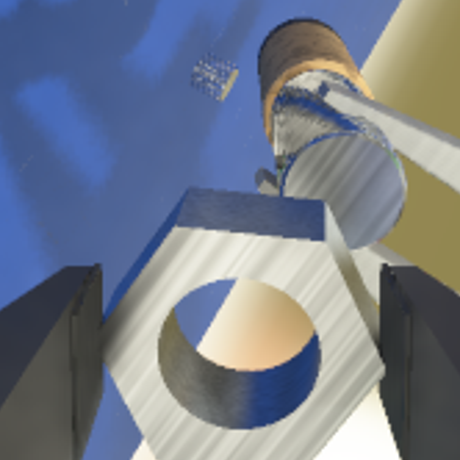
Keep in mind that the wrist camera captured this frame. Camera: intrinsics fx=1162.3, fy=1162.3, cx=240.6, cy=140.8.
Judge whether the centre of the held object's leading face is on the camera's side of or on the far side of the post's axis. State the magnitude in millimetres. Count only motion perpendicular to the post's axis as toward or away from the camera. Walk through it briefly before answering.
Leading end at (247, 302), post at (343, 194)
Gap along the axis ≈ 17.8 mm
Pushed straight on, it lands at (246, 260)
Its miss has a component of 51.4 px away from the camera
Scale that way ≈ 6.26 px/mm
Offset = 51.4 / 6.26 = 8.2 mm
Final answer: 8.2 mm to the far side
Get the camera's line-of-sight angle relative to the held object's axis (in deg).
23
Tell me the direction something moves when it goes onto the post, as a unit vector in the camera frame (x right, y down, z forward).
[0.00, -0.23, 0.97]
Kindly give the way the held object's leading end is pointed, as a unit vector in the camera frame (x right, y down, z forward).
[0.07, -0.25, 0.97]
